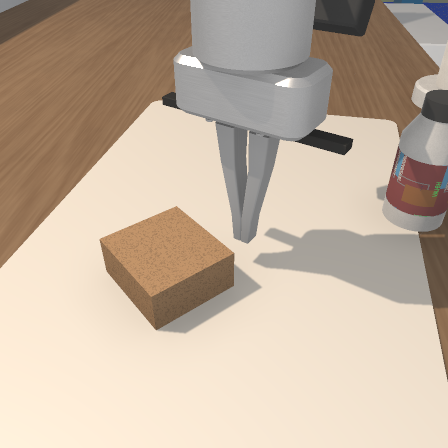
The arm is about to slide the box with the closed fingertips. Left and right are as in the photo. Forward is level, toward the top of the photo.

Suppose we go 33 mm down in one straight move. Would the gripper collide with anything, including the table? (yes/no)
yes
